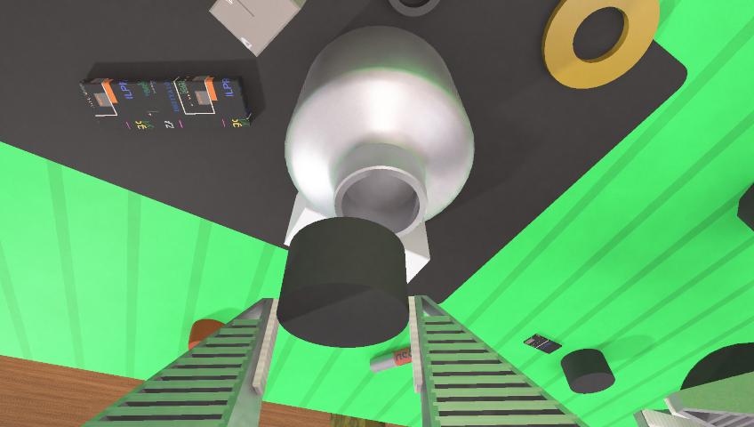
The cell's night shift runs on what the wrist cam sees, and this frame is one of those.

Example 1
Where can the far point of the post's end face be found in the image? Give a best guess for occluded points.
[378, 240]

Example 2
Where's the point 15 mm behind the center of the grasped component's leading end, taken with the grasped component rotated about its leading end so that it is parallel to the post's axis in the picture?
[344, 288]

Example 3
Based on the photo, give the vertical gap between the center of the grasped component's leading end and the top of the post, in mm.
18.6

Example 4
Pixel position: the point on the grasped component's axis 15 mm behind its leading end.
[345, 291]

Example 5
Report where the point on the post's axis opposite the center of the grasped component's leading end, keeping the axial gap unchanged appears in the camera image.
[381, 241]

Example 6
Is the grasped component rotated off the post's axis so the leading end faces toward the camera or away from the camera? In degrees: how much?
7.0° toward

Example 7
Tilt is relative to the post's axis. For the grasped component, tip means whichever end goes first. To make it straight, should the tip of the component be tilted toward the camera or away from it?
The tip should be tilted 7.0° away from the camera.

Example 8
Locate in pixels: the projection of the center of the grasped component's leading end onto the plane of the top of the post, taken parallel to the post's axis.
[349, 221]

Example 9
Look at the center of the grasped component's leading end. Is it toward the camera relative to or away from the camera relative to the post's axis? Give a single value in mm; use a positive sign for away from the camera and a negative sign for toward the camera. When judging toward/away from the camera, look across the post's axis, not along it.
7.4

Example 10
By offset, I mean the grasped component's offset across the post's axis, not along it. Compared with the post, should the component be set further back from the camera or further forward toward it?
Further forward

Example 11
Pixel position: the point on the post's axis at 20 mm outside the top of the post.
[381, 244]

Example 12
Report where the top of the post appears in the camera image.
[380, 207]

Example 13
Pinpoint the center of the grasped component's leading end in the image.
[347, 255]
